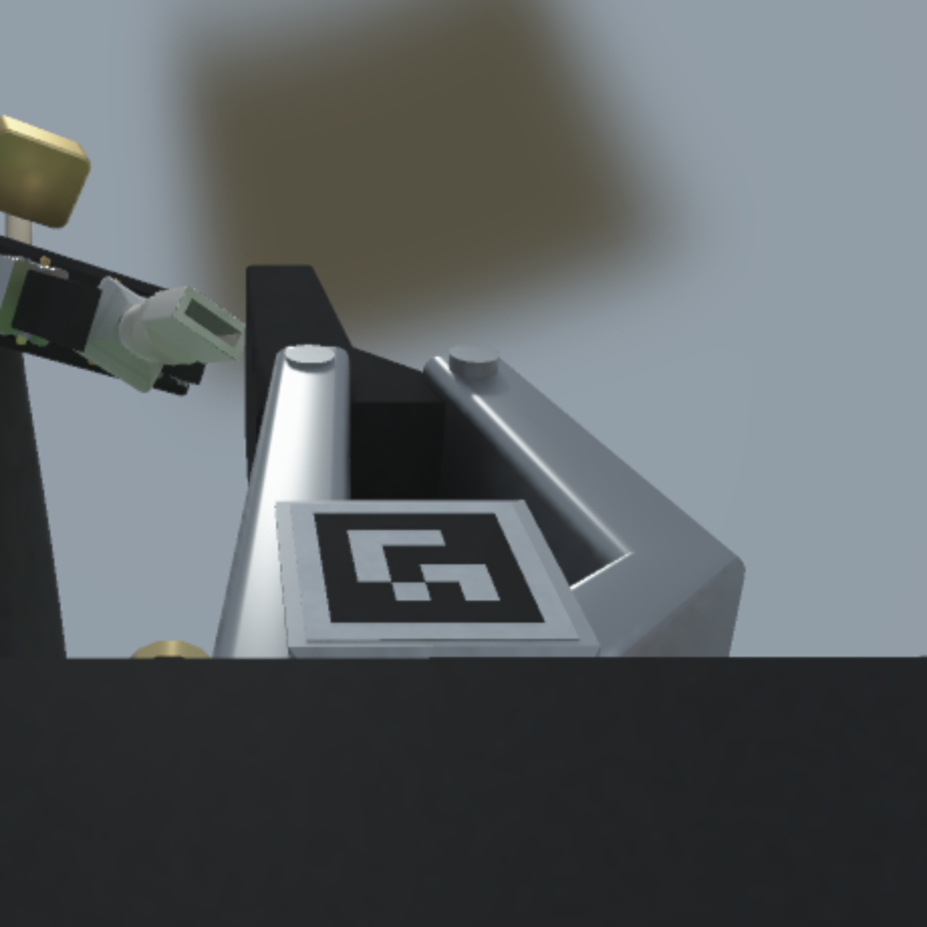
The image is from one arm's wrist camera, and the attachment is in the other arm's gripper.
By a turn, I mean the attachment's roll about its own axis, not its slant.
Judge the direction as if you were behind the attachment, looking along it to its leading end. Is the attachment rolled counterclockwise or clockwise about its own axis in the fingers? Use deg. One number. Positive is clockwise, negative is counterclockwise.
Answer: -16

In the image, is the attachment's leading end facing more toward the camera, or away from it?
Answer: Toward

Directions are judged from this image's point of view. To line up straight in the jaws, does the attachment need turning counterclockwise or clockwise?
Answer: Counterclockwise
